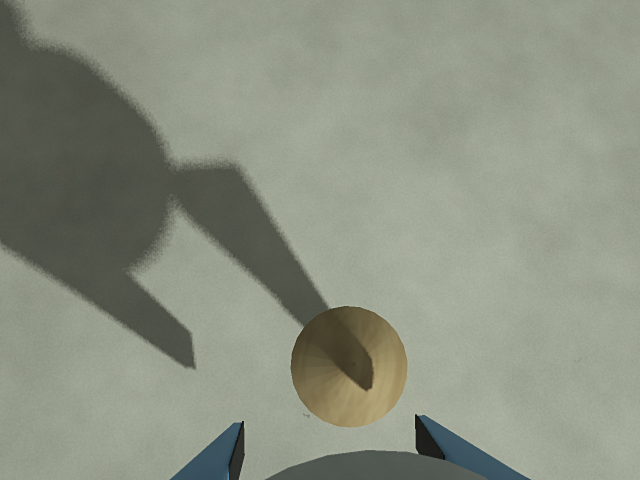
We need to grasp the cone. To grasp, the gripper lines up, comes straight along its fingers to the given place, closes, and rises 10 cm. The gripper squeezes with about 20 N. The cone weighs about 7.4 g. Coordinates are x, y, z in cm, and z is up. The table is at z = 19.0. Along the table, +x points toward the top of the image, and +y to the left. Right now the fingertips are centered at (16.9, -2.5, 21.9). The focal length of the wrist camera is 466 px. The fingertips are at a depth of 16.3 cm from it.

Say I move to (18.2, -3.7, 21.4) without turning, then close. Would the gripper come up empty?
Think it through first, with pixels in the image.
Open fingertips: (282, 398) and (443, 392)
Their height above the table: 2.4 cm
Way in: clear.
Between the pads: nothing. They close 0.9 cm short of it.
Answer: Yes

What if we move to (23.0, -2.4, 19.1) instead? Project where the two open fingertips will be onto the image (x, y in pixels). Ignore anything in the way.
(256, 281) and (391, 278)
